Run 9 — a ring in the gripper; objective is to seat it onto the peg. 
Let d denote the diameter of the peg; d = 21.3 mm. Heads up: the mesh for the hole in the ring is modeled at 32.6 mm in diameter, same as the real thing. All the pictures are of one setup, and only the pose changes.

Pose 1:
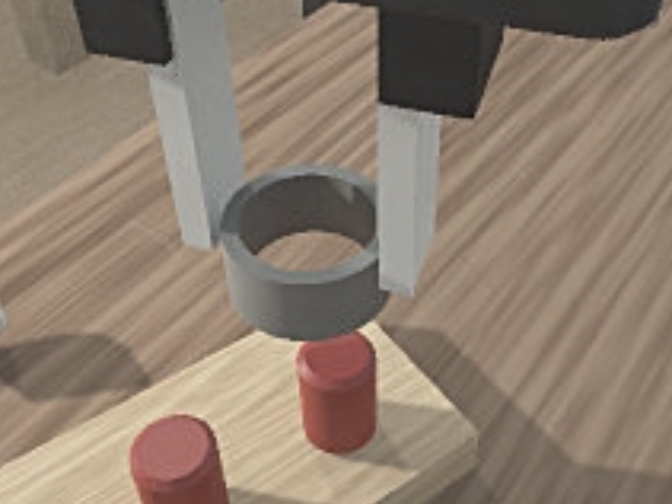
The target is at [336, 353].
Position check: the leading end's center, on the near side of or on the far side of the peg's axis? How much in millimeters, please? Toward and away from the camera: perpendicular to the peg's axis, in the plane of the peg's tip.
far side, 1.6 mm

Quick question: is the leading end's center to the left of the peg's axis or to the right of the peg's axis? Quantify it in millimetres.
left, 5.0 mm

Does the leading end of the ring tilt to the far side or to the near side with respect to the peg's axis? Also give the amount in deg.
0 degrees

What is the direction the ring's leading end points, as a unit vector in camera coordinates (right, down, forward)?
[0.01, 0.76, 0.65]

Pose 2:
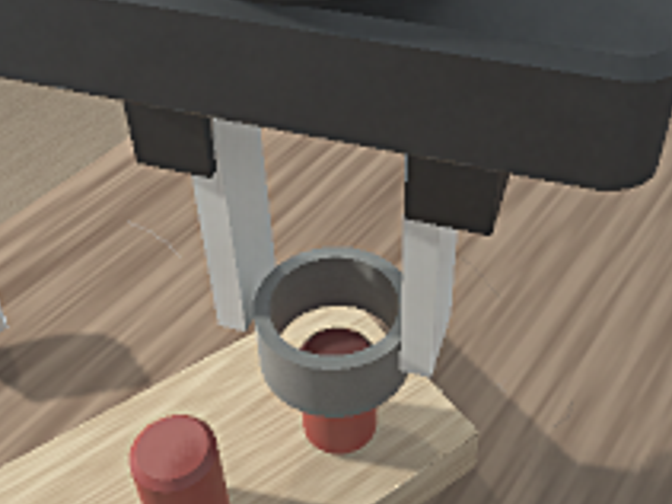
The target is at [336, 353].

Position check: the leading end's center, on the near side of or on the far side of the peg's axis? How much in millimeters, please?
0.0 mm

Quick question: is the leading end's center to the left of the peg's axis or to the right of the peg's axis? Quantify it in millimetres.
0.0 mm

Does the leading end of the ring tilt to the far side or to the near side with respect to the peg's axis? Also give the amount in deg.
0 degrees

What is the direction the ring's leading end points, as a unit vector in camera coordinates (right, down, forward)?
[0.01, 0.76, 0.65]

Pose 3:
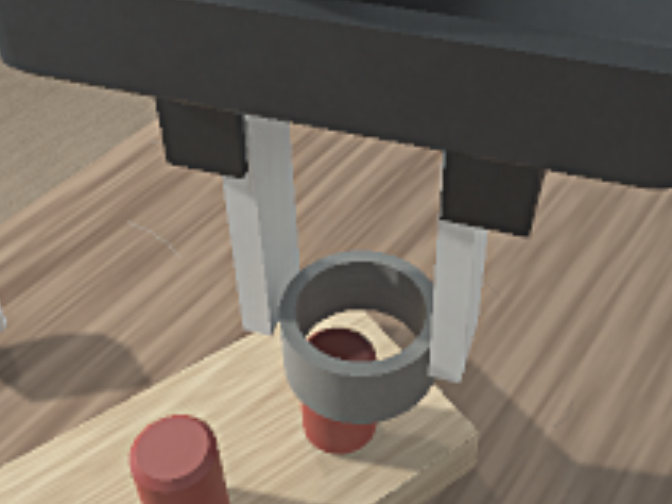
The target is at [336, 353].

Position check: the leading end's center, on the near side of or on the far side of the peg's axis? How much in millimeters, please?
near side, 2.6 mm

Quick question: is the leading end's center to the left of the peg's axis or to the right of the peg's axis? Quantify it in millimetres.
right, 6.4 mm

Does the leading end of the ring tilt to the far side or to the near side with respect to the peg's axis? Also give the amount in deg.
0 degrees

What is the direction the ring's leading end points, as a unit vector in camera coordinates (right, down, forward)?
[0.00, 0.75, 0.66]

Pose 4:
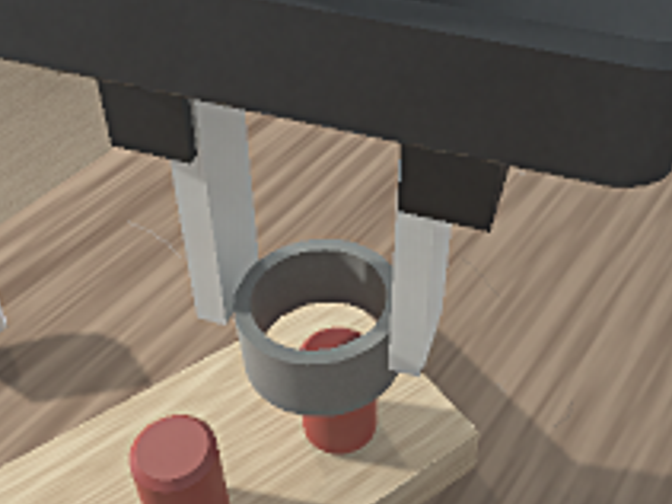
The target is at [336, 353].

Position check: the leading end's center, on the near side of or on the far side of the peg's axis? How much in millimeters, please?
near side, 6.5 mm

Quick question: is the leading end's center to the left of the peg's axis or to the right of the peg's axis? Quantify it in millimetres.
left, 3.1 mm

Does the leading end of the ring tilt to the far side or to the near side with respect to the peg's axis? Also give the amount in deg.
near side, 2 degrees

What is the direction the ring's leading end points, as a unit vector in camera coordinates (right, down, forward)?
[0.05, 0.77, 0.63]

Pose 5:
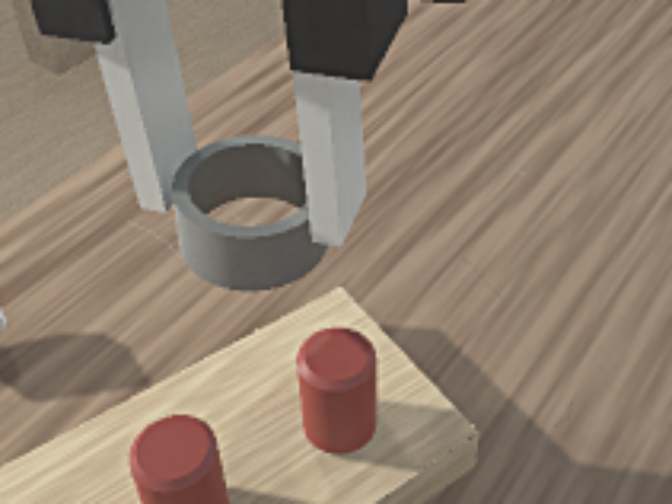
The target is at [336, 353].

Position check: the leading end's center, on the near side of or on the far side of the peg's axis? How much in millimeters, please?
far side, 27.1 mm

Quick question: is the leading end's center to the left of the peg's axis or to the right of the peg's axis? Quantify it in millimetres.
left, 18.8 mm

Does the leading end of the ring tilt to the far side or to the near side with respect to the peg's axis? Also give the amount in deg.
0 degrees

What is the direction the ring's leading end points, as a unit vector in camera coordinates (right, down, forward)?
[-0.03, 0.76, 0.65]

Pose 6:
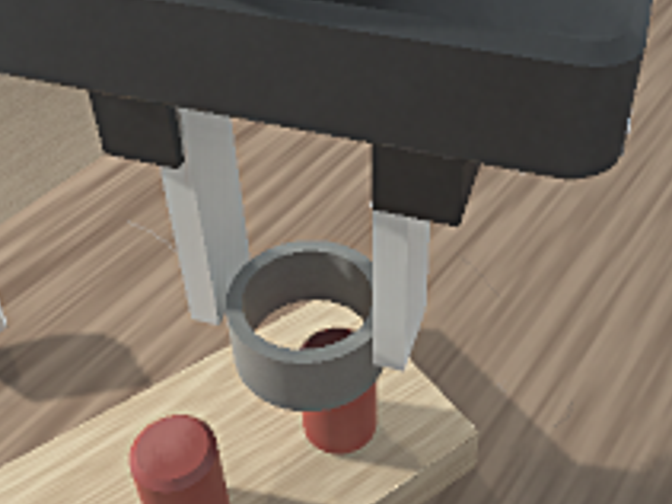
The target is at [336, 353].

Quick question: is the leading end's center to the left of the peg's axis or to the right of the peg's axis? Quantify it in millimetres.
left, 6.5 mm

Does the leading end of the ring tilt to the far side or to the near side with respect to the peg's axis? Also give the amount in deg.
0 degrees

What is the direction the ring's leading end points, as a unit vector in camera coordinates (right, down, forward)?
[0.01, 0.76, 0.65]

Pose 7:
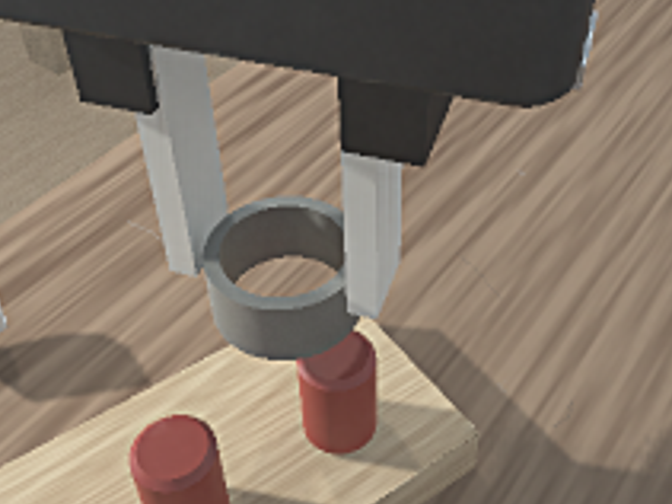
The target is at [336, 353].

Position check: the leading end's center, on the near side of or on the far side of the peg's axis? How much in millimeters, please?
far side, 11.7 mm

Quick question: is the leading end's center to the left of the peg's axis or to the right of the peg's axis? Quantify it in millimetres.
left, 11.6 mm

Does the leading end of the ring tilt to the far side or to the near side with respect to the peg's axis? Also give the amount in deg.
0 degrees

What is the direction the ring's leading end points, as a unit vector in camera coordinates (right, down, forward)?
[0.01, 0.76, 0.65]
